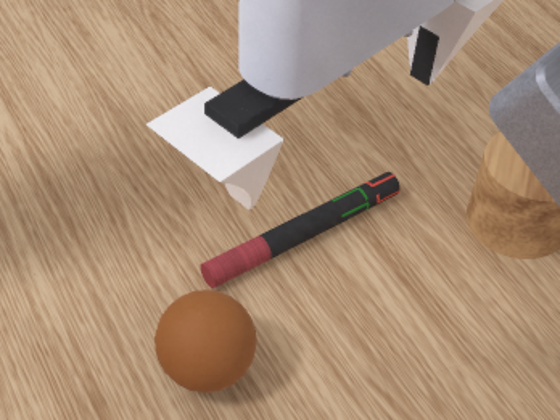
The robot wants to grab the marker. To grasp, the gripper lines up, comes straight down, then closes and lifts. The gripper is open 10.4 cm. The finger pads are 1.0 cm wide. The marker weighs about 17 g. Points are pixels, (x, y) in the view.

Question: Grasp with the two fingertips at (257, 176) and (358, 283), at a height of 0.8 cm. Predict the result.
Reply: It's held firmly, and lifts cleanly.
